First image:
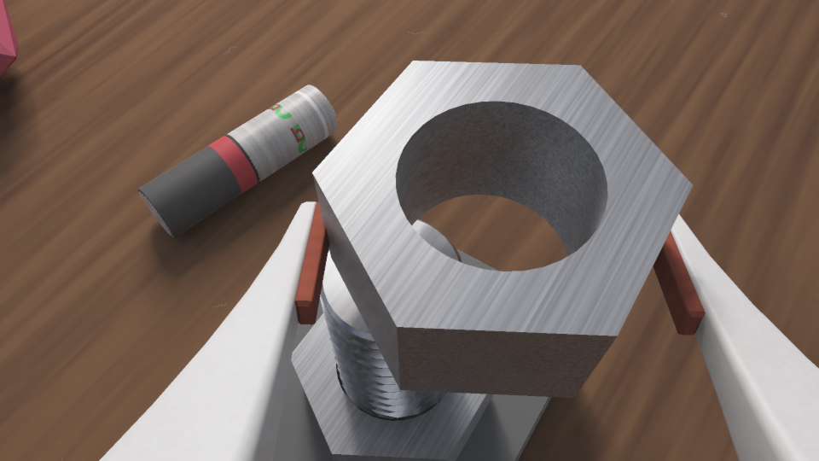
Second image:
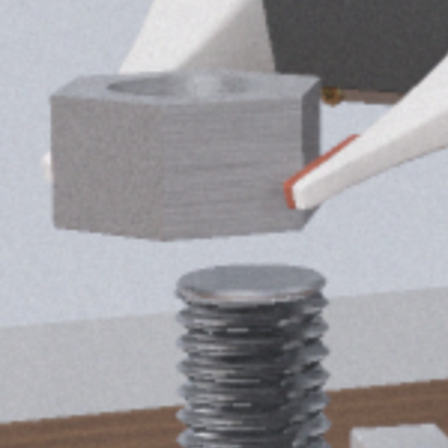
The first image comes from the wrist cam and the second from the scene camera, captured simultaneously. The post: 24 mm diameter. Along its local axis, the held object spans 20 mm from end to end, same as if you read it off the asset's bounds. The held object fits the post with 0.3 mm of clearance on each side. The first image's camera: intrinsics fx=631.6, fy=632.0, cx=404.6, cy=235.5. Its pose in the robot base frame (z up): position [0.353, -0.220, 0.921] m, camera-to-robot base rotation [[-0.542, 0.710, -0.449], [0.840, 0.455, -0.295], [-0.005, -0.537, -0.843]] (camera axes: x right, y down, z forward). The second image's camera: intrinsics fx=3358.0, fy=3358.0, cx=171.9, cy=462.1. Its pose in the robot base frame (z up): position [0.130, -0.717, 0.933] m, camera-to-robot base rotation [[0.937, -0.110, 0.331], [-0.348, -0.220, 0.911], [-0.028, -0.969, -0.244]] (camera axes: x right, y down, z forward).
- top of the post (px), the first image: (391, 272)
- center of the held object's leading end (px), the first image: (484, 264)
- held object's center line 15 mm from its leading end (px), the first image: (495, 205)
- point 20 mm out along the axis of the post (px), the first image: (387, 197)
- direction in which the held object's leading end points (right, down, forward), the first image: [0.01, 0.53, 0.85]
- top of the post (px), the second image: (250, 277)
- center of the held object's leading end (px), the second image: (189, 217)
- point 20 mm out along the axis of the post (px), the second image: (247, 147)
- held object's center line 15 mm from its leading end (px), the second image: (187, 121)
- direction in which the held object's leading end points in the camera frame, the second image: [0.02, 0.97, 0.24]
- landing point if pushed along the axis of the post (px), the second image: (190, 266)
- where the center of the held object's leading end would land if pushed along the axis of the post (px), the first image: (479, 288)
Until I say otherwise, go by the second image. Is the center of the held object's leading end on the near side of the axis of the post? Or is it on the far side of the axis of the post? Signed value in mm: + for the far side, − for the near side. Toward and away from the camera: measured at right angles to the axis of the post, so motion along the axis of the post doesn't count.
+10.4
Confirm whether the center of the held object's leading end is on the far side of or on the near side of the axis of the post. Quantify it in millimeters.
10.4 mm to the far side
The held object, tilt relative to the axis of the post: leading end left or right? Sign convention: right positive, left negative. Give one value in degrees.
-1
